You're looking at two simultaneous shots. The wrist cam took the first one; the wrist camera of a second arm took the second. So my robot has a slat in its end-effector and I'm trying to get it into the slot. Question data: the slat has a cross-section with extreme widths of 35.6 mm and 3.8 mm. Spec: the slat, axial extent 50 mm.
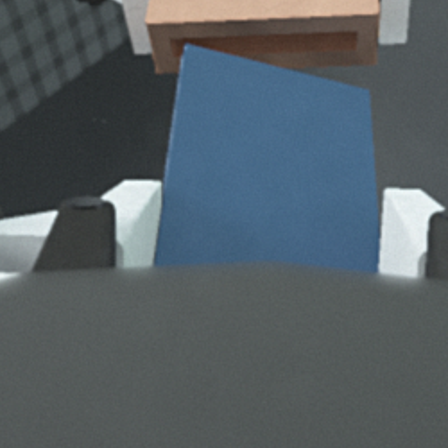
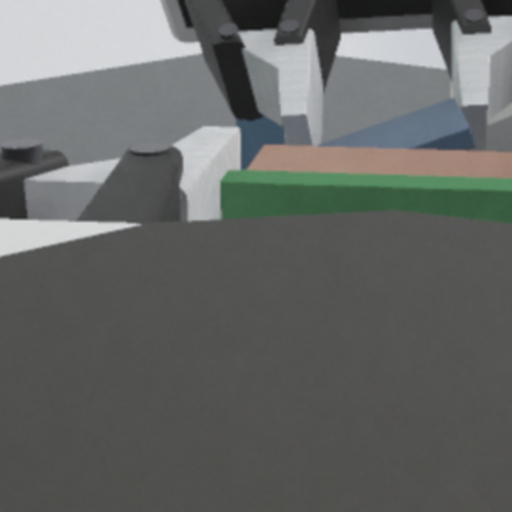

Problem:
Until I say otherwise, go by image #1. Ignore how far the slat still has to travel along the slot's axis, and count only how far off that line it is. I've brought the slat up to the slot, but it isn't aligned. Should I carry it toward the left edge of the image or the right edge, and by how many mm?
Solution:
The left edge, 2.8 mm
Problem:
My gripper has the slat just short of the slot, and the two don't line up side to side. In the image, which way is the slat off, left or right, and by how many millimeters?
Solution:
Right, 2.8 mm
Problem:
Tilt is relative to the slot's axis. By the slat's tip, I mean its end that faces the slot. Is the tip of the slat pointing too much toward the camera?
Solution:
Yes
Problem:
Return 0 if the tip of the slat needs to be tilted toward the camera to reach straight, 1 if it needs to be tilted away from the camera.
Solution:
1
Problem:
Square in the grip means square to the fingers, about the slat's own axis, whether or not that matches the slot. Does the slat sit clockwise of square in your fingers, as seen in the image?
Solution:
Yes
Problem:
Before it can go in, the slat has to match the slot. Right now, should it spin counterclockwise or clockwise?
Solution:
counterclockwise
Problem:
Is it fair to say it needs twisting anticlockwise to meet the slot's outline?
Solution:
Yes
